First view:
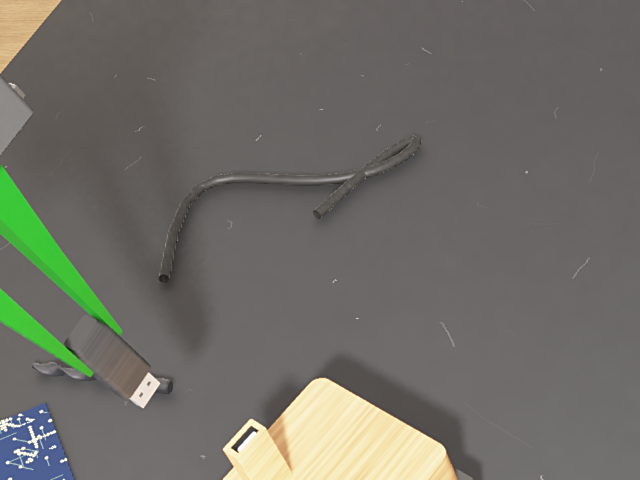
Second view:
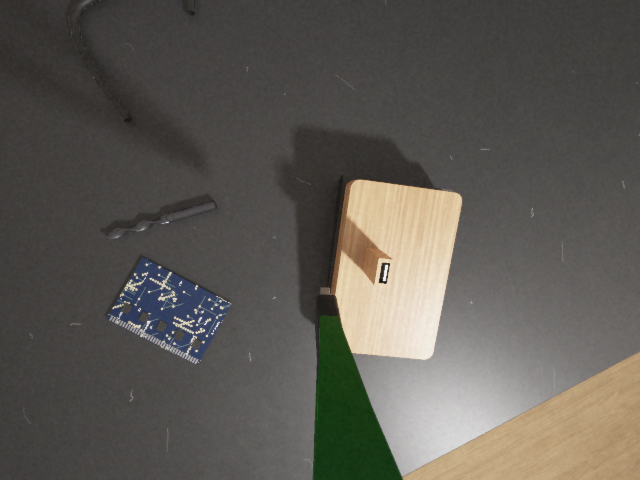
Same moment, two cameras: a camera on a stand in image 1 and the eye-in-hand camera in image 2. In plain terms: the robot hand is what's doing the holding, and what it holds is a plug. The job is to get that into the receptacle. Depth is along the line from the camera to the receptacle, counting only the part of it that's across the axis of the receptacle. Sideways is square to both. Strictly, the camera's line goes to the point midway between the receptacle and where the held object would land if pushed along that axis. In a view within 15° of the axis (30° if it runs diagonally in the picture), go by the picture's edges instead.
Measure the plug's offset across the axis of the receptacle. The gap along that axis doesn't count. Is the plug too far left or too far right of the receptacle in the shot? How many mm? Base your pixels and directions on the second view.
Left, 34.7 mm
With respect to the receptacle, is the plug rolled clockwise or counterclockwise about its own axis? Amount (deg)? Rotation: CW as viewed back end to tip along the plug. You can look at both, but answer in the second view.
Counterclockwise, 5°
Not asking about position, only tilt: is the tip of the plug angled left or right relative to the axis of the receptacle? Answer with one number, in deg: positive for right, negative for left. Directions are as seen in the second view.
6
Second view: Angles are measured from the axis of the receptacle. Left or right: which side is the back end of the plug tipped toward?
Left
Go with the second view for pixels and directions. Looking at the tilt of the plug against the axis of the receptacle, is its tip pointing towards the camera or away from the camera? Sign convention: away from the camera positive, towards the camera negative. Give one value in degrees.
-7
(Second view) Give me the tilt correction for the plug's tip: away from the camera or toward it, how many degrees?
Away from the camera, 7°
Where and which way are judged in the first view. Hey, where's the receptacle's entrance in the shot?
(244, 439)
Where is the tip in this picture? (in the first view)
(148, 393)
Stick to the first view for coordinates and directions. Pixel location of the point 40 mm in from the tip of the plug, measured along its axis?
(94, 345)
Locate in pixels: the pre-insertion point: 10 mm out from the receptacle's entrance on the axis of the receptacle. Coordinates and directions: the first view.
(235, 425)
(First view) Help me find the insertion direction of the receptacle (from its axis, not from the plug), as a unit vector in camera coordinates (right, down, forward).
[0.30, 0.66, 0.69]
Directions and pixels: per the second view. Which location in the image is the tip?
(324, 298)
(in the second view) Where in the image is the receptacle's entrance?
(384, 273)
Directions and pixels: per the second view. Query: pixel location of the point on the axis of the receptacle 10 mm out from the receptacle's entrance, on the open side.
(389, 277)
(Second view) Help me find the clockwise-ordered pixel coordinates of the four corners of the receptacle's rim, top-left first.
(381, 262), (390, 263), (386, 284), (378, 283)
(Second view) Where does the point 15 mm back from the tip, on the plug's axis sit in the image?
(325, 313)
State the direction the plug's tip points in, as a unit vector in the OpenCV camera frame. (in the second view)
[-0.05, -0.31, 0.95]
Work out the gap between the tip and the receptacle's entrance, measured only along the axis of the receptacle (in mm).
20.6 mm
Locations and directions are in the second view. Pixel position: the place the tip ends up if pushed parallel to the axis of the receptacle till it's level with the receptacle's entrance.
(321, 286)
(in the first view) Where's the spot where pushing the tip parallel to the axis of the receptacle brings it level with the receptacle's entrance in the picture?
(168, 422)
